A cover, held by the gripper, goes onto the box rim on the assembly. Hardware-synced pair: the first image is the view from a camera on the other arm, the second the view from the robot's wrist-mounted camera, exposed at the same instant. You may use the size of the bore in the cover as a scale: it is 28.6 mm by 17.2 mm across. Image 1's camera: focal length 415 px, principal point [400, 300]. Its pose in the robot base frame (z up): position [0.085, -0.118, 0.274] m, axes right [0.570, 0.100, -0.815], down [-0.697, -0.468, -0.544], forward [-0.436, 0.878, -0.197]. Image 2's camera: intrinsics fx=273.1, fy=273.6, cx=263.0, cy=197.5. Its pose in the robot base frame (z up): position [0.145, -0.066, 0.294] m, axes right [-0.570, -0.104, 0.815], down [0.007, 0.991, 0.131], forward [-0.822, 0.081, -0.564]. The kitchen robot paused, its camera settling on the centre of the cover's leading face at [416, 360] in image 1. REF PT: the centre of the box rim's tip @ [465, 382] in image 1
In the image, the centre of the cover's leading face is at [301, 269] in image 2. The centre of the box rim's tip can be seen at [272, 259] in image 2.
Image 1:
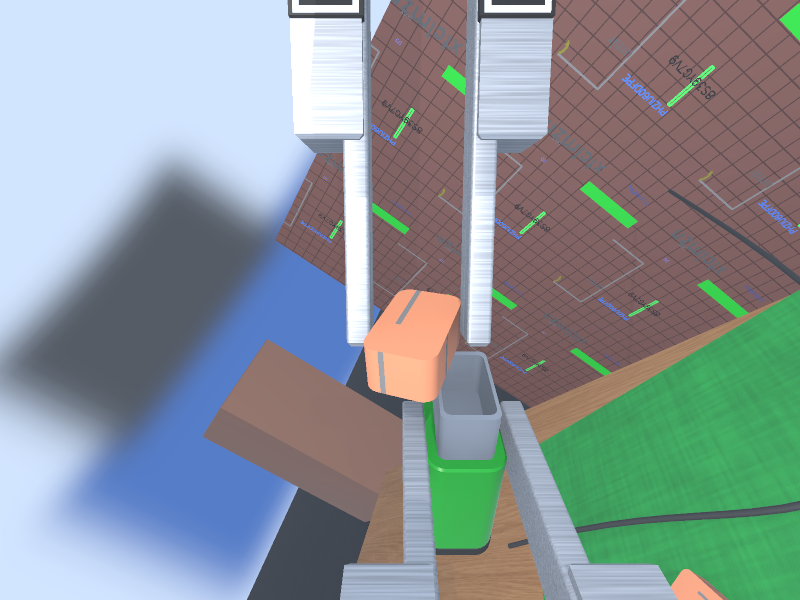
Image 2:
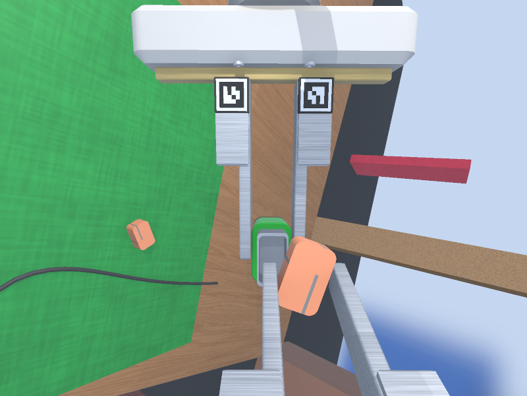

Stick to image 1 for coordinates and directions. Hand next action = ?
Swing the cover's rear end 2° right, pivoting on its leading end. Roll it 20° counterclockwise, as seen from its rear end. Move the cover 14.3 mm right and 2.0 mm toward the camera. Then push it straight on.
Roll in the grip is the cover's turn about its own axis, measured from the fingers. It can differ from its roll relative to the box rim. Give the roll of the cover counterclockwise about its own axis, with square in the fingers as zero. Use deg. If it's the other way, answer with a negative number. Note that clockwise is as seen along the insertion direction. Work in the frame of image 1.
-20
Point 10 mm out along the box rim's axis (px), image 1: [468, 355]
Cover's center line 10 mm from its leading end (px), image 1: [415, 332]
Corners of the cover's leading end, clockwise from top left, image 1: [402, 325], [461, 336], [434, 406], [362, 389]
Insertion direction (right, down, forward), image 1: [0.00, 0.85, 0.53]
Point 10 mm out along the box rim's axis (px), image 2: [273, 264]
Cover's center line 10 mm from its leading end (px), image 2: [304, 275]
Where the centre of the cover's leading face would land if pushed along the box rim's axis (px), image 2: [299, 267]
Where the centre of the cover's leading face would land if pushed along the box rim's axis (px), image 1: [415, 373]
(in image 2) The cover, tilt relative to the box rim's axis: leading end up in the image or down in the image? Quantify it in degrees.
Up, 1°
